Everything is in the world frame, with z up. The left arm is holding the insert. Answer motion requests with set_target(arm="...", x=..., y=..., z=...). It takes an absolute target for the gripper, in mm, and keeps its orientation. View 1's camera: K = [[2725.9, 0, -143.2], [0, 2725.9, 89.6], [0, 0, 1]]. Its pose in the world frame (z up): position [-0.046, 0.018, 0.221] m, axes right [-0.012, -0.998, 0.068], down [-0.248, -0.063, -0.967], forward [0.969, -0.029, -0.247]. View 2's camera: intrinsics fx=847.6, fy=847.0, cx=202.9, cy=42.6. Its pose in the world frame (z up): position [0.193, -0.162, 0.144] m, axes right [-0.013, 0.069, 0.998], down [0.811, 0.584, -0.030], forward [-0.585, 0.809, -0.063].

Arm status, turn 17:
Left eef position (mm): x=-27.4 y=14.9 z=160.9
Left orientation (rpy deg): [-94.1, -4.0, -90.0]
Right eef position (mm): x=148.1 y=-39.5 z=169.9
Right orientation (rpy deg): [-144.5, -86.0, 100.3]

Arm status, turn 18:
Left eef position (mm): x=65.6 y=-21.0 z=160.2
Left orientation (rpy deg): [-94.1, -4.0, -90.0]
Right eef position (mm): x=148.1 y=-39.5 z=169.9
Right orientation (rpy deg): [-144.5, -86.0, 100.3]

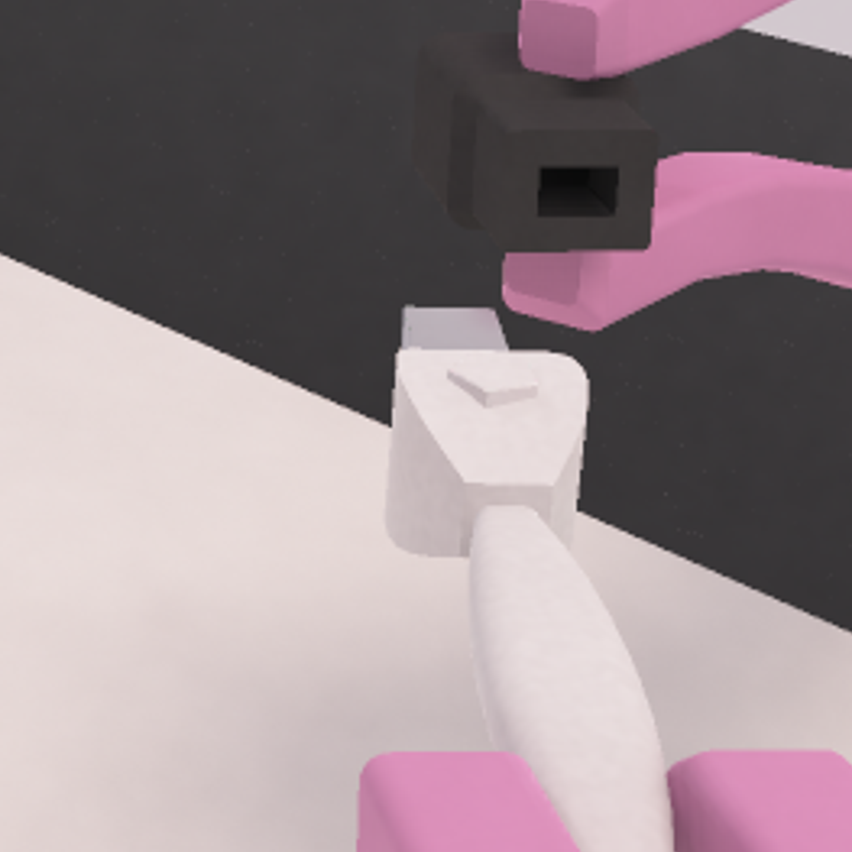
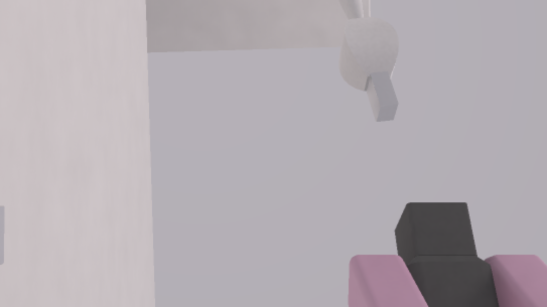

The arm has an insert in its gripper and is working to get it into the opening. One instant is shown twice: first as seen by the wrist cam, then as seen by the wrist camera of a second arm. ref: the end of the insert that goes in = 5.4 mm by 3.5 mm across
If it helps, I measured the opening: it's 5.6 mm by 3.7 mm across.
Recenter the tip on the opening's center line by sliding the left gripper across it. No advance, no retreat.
set_target(arm="left", x=65.6, y=-36.4, z=161.5)
